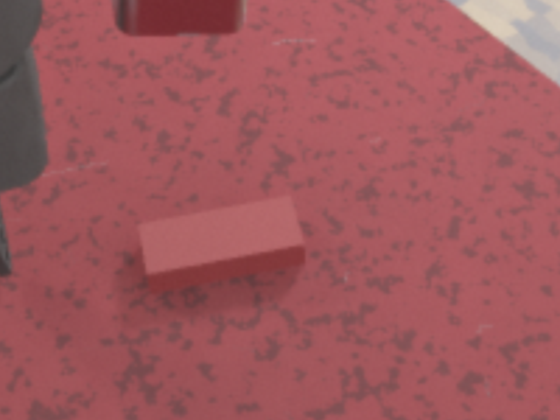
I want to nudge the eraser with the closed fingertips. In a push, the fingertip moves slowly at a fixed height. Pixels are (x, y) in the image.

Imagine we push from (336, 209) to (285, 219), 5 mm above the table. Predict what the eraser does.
It slides along with almost no turn.
